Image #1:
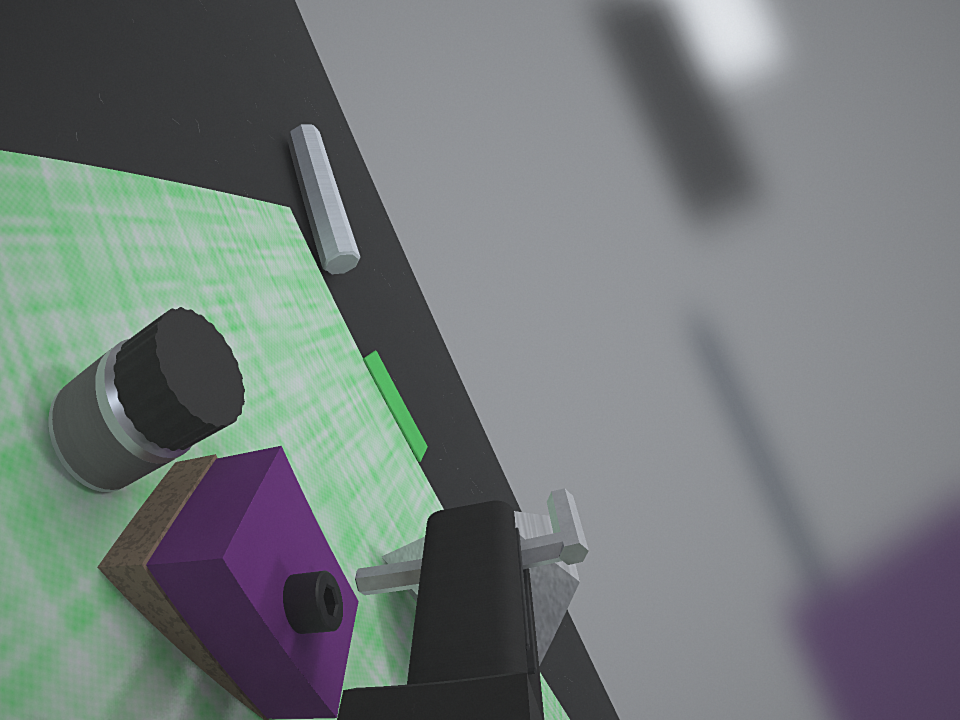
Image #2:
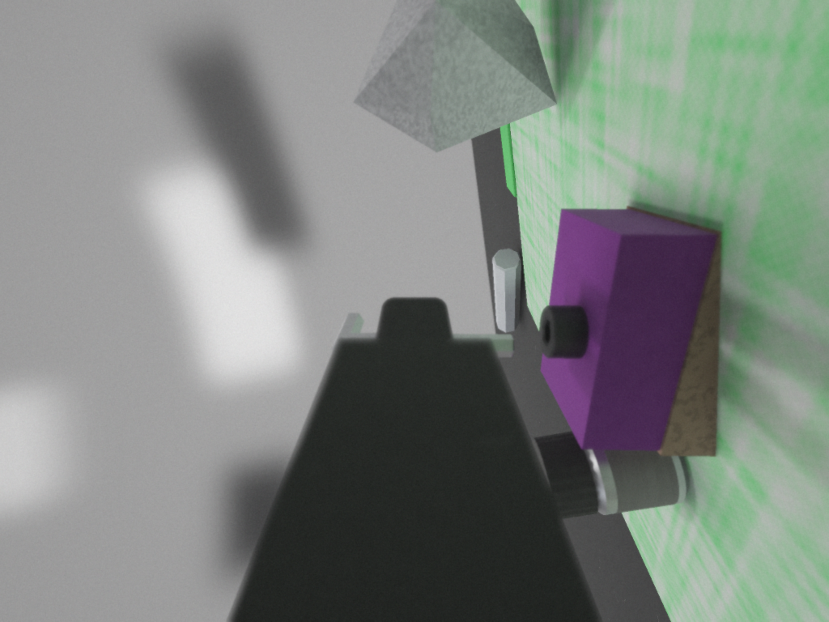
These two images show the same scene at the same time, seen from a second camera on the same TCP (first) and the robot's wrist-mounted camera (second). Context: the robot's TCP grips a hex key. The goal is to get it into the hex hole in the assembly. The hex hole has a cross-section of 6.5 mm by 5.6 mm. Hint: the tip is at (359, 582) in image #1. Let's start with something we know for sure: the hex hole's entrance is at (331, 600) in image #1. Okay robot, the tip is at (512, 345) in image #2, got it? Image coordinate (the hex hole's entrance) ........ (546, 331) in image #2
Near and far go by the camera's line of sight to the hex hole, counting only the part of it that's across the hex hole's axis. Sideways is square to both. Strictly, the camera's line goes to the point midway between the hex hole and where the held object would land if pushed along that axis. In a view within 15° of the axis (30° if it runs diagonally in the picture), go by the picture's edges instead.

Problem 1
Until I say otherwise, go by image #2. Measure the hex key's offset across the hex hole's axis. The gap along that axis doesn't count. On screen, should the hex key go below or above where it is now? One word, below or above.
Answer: above

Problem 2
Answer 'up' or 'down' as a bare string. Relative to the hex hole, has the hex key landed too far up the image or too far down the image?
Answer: down

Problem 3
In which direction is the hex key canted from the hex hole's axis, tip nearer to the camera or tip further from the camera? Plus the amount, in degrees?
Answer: 0°

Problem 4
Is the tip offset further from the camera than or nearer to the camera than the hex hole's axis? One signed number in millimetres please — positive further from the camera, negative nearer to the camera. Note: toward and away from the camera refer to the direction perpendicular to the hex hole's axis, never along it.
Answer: 1.9

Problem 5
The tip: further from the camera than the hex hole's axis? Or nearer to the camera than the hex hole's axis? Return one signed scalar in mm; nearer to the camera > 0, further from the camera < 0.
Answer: -1.9

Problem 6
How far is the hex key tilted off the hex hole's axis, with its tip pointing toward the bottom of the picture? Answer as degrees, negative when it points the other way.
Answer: 0
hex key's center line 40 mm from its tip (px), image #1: (562, 546)
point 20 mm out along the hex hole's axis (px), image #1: (424, 588)
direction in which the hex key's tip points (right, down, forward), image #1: [-0.97, 0.22, 0.06]
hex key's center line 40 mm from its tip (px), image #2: (351, 344)
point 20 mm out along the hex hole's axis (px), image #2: (464, 330)
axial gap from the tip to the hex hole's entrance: 7.9 mm
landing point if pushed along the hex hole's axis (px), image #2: (544, 346)
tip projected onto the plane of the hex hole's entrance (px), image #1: (323, 586)
